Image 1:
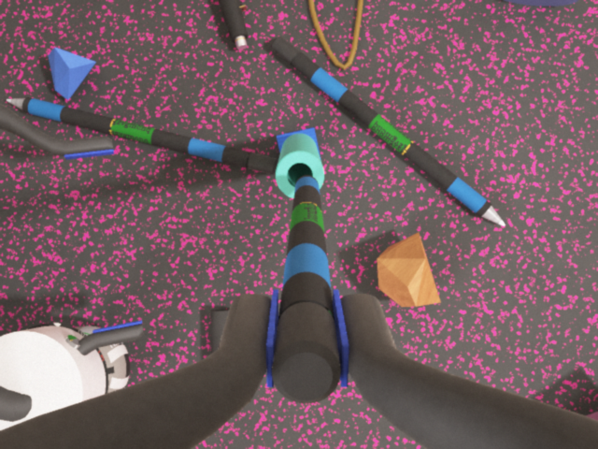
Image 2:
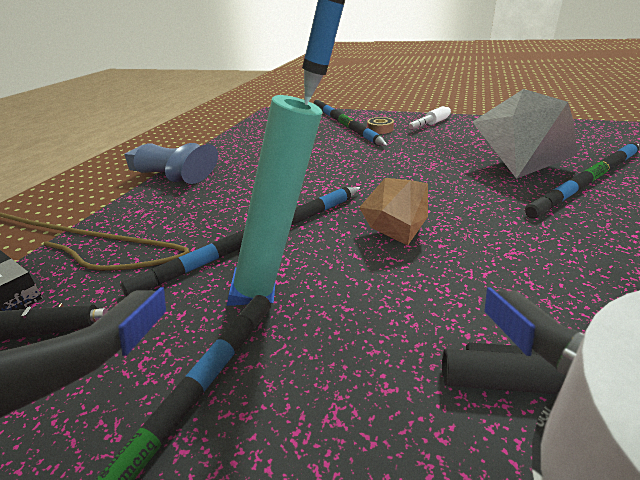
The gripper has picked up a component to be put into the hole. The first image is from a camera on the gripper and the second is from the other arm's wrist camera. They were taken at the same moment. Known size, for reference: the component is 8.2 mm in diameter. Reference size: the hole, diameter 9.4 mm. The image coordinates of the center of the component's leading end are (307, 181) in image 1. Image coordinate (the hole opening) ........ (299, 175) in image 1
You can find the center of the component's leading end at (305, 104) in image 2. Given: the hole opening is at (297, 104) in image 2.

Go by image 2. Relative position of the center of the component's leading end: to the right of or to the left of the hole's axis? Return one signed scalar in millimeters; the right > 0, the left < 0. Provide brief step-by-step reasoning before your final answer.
Leading end at (305, 104), hole at (297, 104)
Gap along the axis ≈ 0.2 mm
Pushed straight in, it lands at (305, 104)
Its miss has a component of 8.0 px to the right
Scale that way ≈ 2.95 px/mm
Offset = 8.0 / 2.95 = 2.7 mm
Answer: 2.7
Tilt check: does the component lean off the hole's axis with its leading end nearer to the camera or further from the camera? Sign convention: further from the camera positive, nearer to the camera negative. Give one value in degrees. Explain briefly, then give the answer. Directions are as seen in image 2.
If it were straight, the component would be seen about 76° from end-on
It's seen about 75° from end-on
Its back end leans 76 - 75 = 1° nearer to the camera, so its leading end points further from the camera
Answer: 1
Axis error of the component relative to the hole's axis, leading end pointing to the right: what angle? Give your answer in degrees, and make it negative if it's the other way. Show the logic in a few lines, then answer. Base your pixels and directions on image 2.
Leading end at (305, 104)
30 mm back along its center line: (329, 7)
If it were straight, that would be at (330, 7)
The difference has a component of 0.7 px to the left
At about 3.31 px/mm, that's 0.7 / 3.31 = 0.2 mm
Its back end leans asin(0.2 / 30) = 0° that way
Answer: 0
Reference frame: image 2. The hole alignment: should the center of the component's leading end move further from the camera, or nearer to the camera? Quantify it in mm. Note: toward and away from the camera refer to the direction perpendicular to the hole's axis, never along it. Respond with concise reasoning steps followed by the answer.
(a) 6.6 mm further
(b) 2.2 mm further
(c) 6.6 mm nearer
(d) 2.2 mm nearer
Leading end at (305, 104), hole at (297, 104)
Gap along the axis ≈ 0.2 mm
Pushed straight in, it lands at (305, 104)
Its miss has a component of 1.6 px further from the camera
Scale that way ≈ 0.74 px/mm
Offset = 1.6 / 0.74 = 2.2 mm
Answer: d
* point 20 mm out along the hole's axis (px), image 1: (300, 184)
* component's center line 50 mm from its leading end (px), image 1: (307, 210)
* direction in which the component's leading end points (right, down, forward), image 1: [0.02, -0.22, 0.97]
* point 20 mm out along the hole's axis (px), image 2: (313, 41)
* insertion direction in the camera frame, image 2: [-0.27, 0.81, 0.52]
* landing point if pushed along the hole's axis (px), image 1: (307, 181)
